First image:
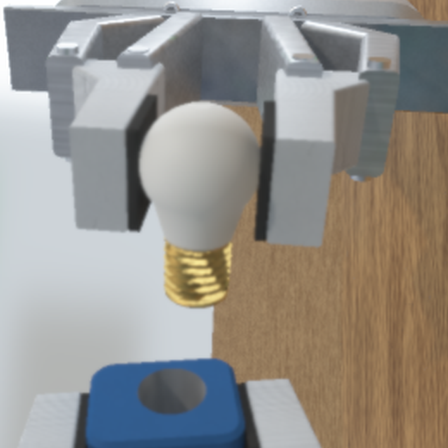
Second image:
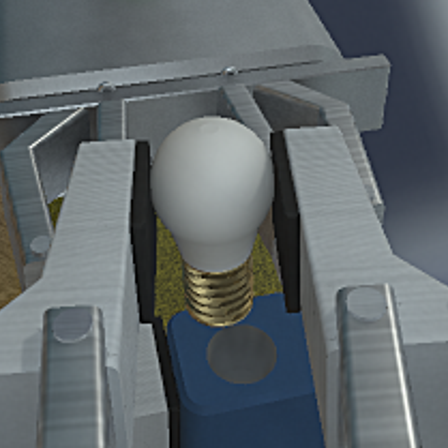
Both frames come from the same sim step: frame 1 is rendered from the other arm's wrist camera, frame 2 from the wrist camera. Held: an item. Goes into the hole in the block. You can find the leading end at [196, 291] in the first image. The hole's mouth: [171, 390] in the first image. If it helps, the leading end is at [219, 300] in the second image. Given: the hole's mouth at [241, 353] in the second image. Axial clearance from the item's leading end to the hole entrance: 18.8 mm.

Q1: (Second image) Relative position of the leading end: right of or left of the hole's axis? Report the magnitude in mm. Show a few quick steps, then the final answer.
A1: Leading end at [219, 300], hole at [241, 353]
Gap along the axis ≈ 18.8 mm
Pushed straight in, it lands at [219, 380]
Its miss has a component of 22.3 px left
Scale that way ≈ 5.52 px/mm
Offset = 22.3 / 5.52 = 4.0 mm
Answer: 4.0 mm left
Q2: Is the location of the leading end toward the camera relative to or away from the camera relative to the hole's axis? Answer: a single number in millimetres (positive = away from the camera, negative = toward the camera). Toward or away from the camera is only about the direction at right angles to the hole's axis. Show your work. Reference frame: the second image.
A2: The second image: leading end at [219, 300], hole at [241, 353]
The first image: leading end at [196, 291], hole at [171, 390]
Let g be the gap along the axis, d the offset away from the second image's camera, and s the offset to the right in the second image
s ≈ -4.0 mm
In the second image it looks 7.8 mm out along the axis: 0.65 g + 0.76 d + 0.01 s = 7.8
In the first image it looks 17.3 mm out along the axis: 0.76 g - 0.64 d + 0.16 s = 17.3
Solving: g = 18.8 mm, d = -5.7 mm
Answer: -5.7
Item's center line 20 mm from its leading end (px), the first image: [199, 191]
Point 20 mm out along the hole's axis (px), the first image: [167, 301]
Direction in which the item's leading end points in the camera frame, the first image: [-0.01, 0.87, 0.49]
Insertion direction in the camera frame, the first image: [0.03, 0.88, 0.47]
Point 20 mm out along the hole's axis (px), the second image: [243, 269]
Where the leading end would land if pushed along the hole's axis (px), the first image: [198, 372]
